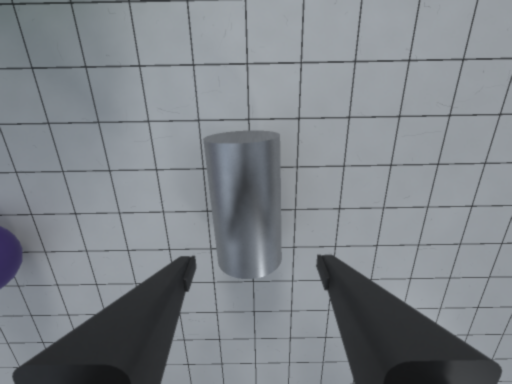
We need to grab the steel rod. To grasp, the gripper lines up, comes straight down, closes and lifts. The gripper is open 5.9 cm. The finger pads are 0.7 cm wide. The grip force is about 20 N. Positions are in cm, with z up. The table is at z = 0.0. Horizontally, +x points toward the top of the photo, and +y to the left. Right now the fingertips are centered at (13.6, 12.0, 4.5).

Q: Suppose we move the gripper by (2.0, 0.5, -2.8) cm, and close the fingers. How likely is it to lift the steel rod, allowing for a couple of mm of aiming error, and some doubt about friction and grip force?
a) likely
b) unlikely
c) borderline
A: a

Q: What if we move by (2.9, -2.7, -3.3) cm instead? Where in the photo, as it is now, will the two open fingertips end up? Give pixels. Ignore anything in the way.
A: (252, 183) and (356, 182)

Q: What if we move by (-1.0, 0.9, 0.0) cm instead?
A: (179, 277) and (296, 276)

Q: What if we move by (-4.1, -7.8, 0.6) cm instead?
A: (348, 332) and (460, 330)

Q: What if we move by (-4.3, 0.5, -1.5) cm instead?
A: (199, 305) and (297, 304)

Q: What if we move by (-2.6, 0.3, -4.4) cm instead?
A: (208, 254) and (295, 253)
